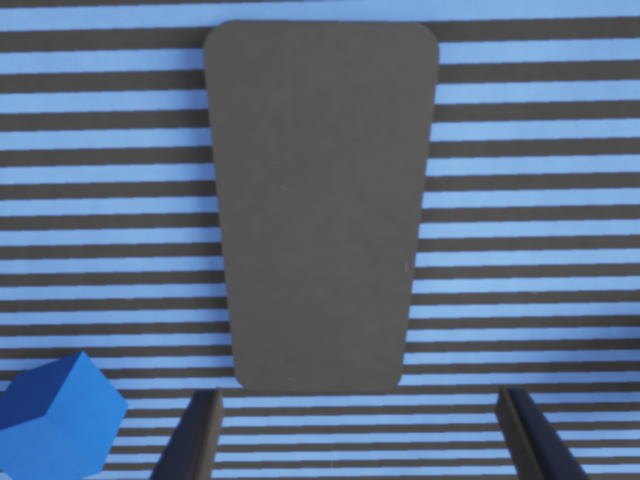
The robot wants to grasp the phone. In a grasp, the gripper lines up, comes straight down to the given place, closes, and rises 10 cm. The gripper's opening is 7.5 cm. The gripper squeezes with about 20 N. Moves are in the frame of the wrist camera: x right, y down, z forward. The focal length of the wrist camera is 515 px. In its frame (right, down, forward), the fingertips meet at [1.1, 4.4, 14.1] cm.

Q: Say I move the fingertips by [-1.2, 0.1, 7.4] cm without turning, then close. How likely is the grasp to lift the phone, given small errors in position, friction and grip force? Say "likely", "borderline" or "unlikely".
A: likely

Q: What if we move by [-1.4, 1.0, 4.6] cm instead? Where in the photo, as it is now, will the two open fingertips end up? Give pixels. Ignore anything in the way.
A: [208, 386] and [414, 385]
